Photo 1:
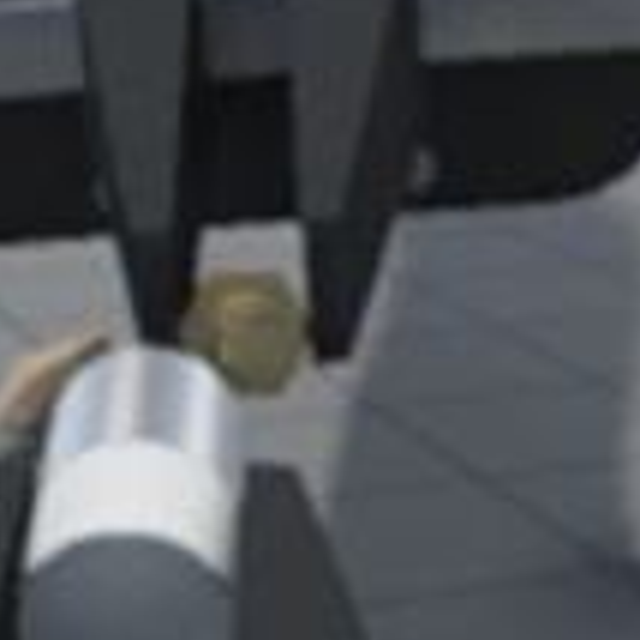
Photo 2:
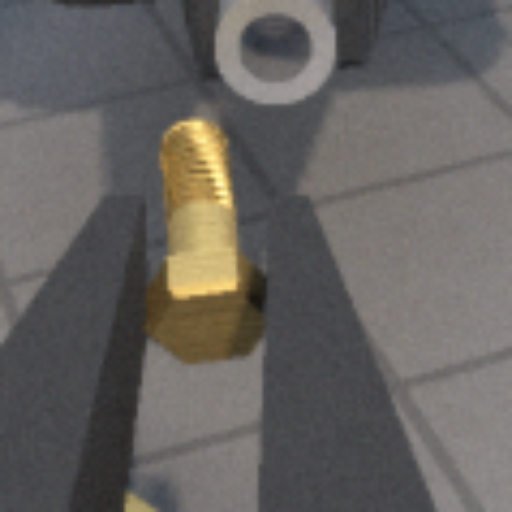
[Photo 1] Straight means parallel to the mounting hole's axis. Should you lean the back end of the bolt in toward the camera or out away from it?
toward

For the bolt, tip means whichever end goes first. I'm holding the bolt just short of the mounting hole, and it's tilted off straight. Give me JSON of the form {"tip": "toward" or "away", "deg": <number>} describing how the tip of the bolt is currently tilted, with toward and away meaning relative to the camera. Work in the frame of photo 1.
{"tip": "toward", "deg": 19}

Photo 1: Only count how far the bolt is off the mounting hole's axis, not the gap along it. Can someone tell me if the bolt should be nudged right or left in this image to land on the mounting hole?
It should be nudged left.

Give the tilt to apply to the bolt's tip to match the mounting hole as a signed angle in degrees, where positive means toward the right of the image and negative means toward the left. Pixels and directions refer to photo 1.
-3°

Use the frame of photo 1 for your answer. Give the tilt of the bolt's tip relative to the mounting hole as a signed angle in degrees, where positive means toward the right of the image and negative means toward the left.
+3°

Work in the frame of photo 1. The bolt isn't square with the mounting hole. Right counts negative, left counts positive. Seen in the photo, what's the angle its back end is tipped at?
3°

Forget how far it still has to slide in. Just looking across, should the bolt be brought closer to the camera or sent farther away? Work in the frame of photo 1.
closer

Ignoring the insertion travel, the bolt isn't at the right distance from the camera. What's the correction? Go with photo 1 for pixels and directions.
Bring it closer to the camera.

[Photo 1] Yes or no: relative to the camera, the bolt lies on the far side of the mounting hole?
Yes
